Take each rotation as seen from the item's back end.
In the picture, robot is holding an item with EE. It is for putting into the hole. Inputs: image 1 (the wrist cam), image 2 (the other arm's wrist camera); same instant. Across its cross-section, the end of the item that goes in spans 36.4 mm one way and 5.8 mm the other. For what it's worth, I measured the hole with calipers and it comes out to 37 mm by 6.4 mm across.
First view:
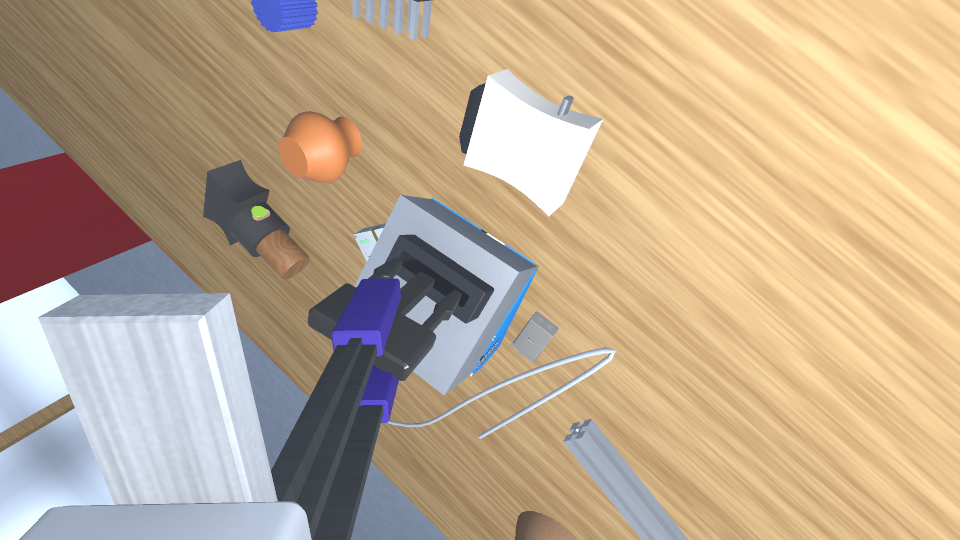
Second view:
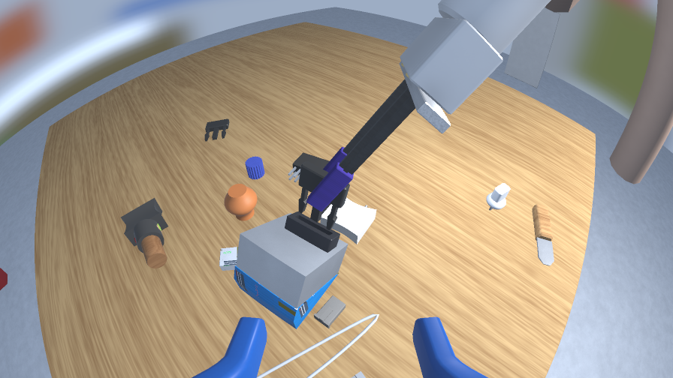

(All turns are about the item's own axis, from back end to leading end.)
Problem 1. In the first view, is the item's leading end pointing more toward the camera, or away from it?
Away
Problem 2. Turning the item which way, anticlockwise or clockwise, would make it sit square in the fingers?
Anticlockwise
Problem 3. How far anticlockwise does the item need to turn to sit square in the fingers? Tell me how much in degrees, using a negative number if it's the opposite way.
22
